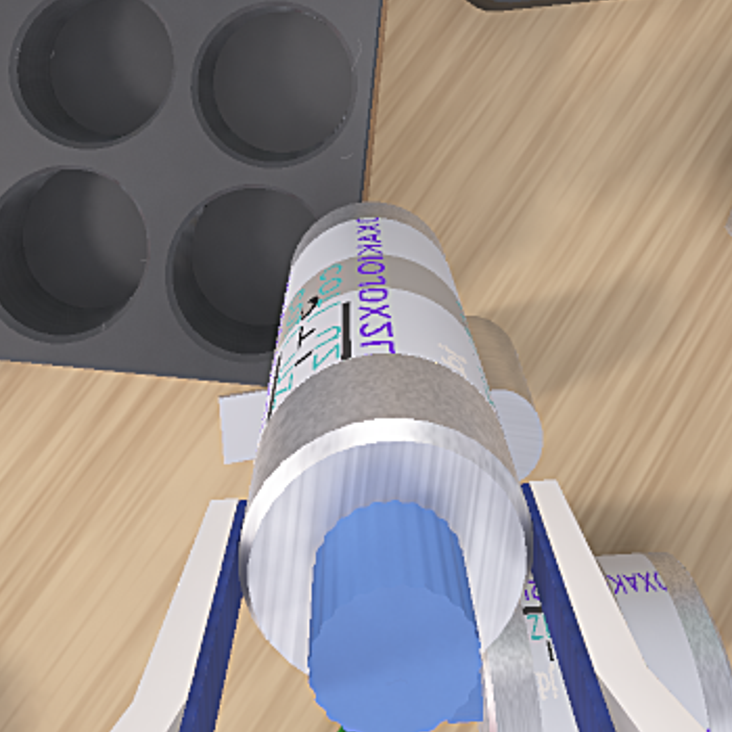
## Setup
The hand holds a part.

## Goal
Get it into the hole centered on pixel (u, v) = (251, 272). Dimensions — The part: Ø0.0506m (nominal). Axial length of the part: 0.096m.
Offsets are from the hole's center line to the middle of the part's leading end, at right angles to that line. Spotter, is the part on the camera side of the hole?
Yes
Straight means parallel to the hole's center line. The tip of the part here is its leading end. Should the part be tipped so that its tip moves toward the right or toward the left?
Its tip should move toward the right.
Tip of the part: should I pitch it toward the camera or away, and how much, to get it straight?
Away, 10°
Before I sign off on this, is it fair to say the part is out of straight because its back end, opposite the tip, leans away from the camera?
Yes
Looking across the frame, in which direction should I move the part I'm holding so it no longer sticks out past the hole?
To the left.
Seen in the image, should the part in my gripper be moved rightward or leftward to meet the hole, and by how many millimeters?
Leftward, 38 mm
